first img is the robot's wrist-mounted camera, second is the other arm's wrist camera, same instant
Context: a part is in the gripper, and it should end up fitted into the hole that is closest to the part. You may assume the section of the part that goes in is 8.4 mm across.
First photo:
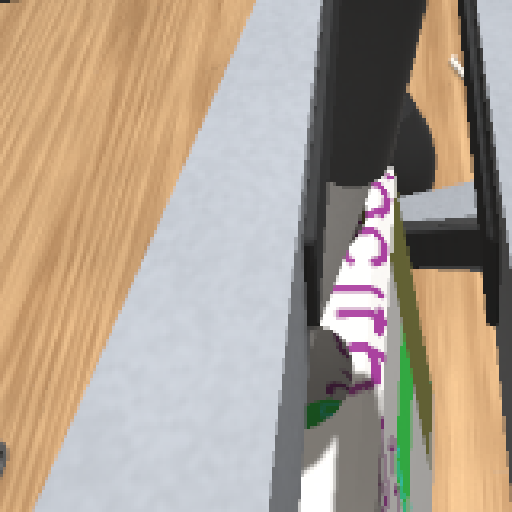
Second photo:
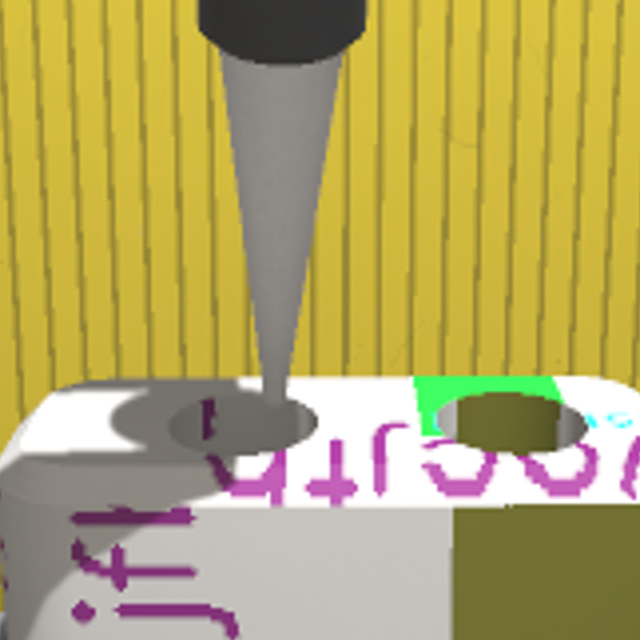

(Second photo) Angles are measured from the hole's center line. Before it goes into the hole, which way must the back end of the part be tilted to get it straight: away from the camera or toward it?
The back end must be tilted 18° away from the camera.
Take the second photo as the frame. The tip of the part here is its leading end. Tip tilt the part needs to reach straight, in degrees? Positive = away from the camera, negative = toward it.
-18°
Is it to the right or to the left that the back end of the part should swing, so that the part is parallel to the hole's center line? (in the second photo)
Left
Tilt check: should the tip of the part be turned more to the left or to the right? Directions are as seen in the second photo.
right
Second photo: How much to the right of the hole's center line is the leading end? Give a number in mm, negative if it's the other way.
2.5
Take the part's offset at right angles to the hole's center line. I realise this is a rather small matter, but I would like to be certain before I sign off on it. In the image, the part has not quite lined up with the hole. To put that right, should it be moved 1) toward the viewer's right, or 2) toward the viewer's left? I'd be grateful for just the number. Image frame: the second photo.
2
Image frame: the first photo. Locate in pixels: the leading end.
[306, 342]
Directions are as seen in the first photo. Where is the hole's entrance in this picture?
[306, 375]
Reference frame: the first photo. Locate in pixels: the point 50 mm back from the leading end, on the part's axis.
[373, 22]
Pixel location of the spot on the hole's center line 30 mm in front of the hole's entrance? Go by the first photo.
[265, 196]
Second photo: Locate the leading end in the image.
[274, 398]
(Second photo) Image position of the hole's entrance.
[243, 422]
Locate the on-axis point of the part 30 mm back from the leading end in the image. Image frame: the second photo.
[281, 49]
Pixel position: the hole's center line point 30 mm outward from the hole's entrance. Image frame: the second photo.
[232, 41]
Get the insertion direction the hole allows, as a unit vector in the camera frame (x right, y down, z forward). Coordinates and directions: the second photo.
[0.01, 0.97, 0.25]
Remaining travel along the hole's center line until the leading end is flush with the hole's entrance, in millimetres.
2.0 mm
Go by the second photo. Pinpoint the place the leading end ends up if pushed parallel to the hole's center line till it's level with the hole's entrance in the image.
[275, 422]
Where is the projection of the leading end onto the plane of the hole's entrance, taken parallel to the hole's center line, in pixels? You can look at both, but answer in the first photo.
[308, 353]
